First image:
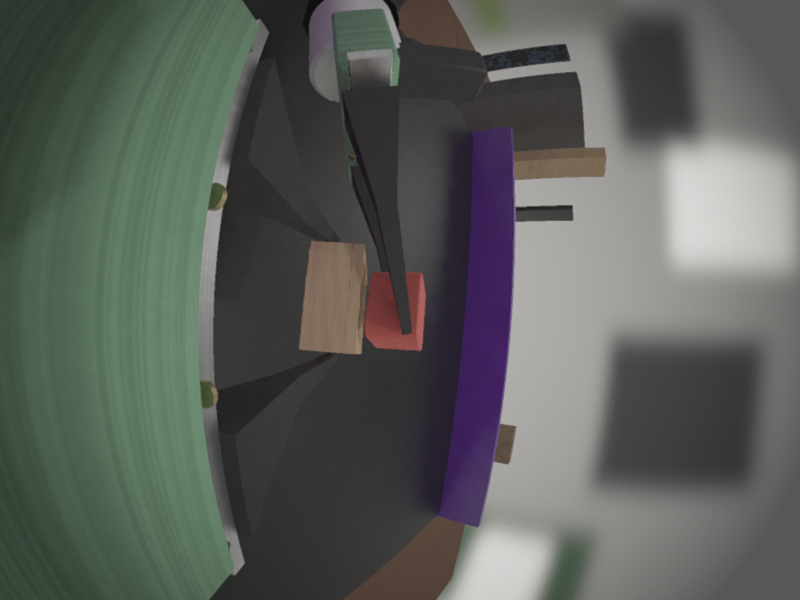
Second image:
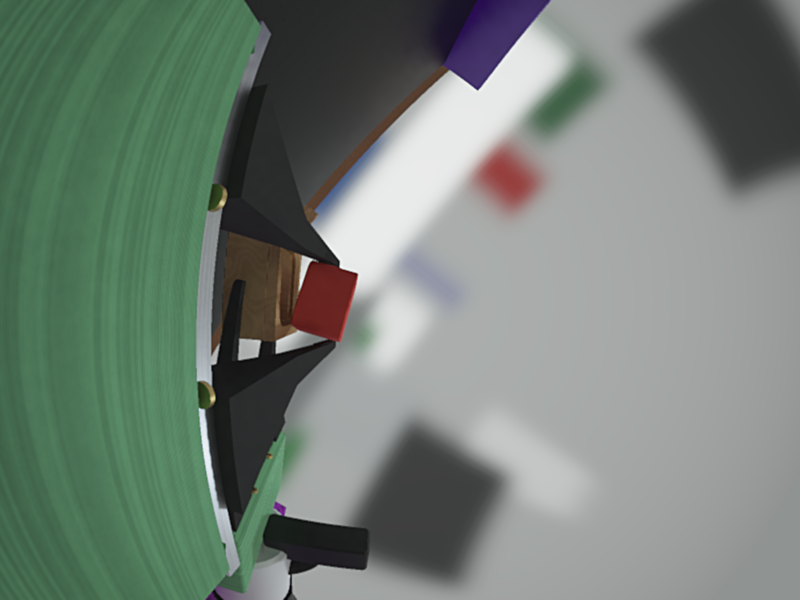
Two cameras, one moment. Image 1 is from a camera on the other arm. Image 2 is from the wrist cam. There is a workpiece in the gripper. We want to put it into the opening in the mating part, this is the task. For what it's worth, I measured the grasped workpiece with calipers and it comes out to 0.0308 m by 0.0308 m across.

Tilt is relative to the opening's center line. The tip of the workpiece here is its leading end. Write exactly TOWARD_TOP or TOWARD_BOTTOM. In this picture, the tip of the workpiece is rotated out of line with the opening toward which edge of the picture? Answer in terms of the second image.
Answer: TOWARD_TOP
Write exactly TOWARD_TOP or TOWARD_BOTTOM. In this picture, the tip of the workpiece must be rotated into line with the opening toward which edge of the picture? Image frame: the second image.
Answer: TOWARD_BOTTOM
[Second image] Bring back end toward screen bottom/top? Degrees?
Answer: Toward screen top, 12°
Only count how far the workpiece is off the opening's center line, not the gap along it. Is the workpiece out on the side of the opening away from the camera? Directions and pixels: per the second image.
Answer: Yes
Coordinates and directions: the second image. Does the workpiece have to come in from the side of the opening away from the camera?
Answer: Yes
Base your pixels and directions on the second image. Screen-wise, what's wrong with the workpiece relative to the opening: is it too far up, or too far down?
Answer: It's too far down on the screen.
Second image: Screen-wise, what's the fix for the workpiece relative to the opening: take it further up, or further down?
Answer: Take it further up on the screen.
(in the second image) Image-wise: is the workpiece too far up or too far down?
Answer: Too far down
